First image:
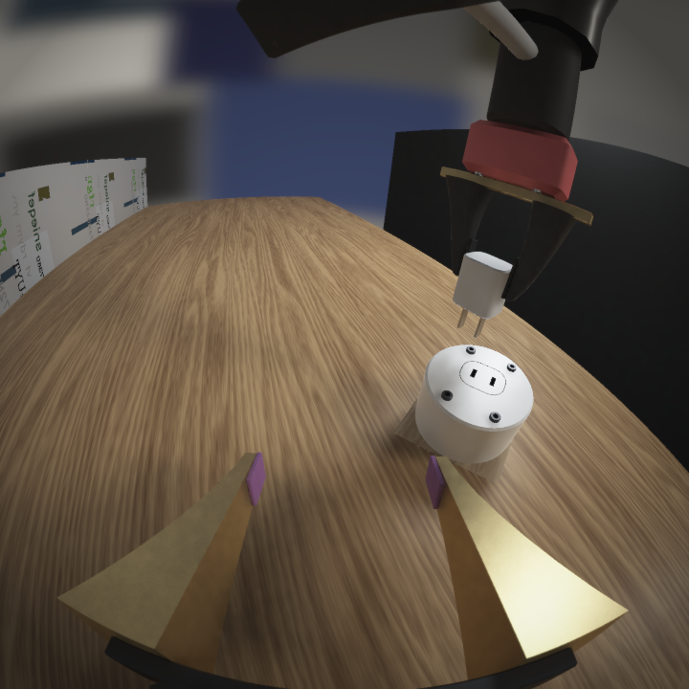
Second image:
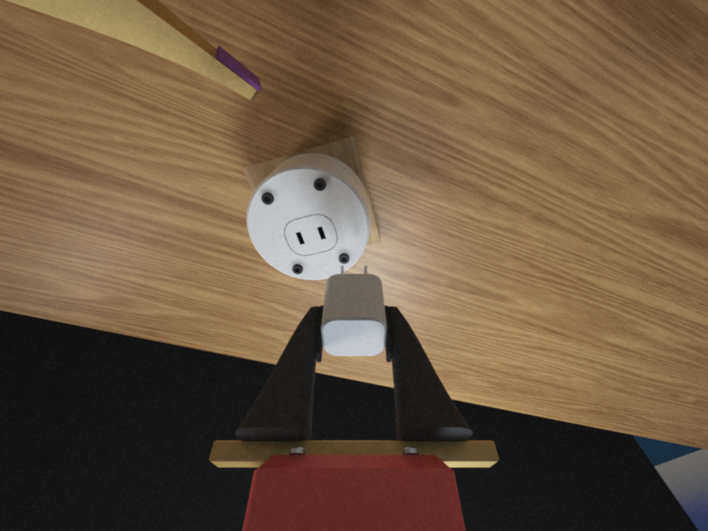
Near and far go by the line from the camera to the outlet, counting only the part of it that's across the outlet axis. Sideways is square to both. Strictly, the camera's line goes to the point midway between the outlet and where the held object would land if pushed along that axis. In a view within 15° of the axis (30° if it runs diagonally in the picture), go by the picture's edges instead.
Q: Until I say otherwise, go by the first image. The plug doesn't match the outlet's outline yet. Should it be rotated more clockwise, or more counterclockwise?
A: It should be rotated more counterclockwise.
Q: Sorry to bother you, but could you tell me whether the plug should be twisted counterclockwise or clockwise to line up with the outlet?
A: Counterclockwise
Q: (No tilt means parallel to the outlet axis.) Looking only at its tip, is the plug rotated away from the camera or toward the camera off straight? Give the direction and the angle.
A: Toward the camera, 7°
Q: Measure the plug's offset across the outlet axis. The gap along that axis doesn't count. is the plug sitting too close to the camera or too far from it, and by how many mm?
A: too far from the camera, 21.9 mm
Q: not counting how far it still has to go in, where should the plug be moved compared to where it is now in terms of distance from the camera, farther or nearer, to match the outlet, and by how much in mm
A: nearer, 21.9 mm
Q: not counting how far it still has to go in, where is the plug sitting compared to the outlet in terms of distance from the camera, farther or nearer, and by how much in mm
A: farther, 21.9 mm
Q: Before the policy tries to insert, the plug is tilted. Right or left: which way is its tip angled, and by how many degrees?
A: Left, 2 degrees
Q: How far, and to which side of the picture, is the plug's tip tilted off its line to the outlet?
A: 2° to the left
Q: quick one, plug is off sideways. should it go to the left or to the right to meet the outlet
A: to the right
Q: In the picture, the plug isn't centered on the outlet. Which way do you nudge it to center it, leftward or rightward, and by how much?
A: Rightward, 18.4 mm
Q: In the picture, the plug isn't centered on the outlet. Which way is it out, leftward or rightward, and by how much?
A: Leftward, 18.4 mm
